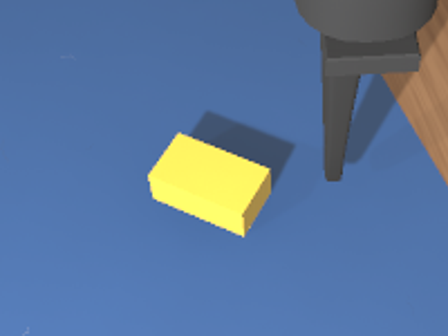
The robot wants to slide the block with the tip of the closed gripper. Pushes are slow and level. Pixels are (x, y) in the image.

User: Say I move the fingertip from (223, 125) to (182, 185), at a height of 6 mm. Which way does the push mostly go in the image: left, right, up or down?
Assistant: down

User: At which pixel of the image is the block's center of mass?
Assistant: (210, 183)

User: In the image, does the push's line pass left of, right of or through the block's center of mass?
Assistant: Left of it

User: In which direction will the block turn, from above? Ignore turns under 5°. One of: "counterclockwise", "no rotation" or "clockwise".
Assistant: counterclockwise
